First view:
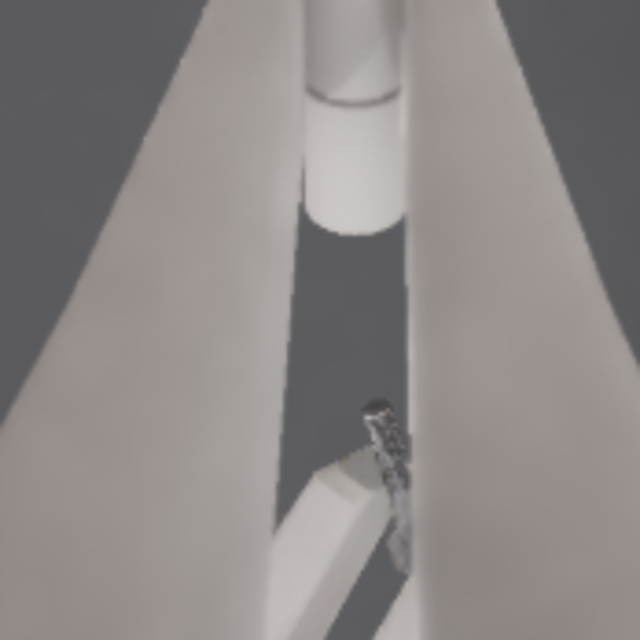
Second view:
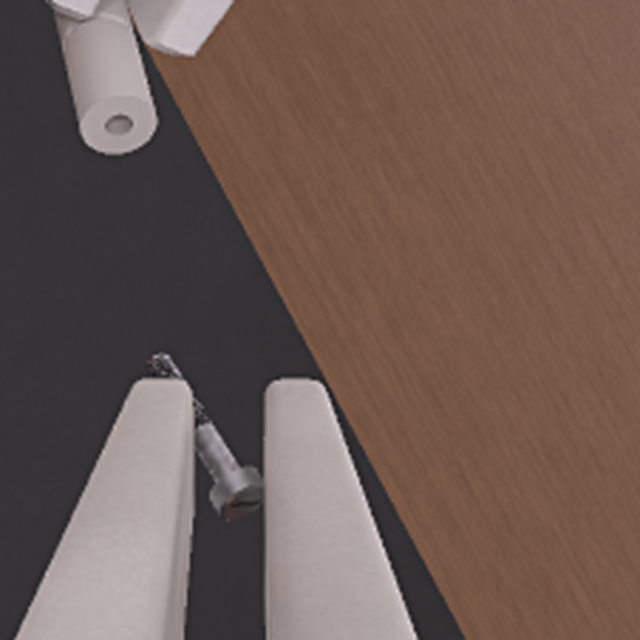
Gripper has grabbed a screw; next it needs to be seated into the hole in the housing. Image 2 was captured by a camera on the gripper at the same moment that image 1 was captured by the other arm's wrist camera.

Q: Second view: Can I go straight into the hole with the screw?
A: No. Tilt the screw's back end 16° left, pivoting on its tip. Shift the screw 2 mm right and 5 mm toward the camera. Then slide it straight in.
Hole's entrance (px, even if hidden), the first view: (356, 202)
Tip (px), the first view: (376, 407)
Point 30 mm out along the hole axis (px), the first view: (358, 443)
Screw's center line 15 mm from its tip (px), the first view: (409, 521)
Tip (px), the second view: (157, 362)
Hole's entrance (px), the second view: (119, 125)
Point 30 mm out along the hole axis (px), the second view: (168, 326)
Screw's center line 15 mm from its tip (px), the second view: (222, 467)
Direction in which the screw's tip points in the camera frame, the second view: [-0.48, -0.76, 0.43]
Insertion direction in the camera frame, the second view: [-0.23, -0.84, 0.49]
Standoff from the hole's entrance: 30 mm
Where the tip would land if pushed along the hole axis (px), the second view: (109, 160)
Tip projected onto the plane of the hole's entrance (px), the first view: (376, 165)
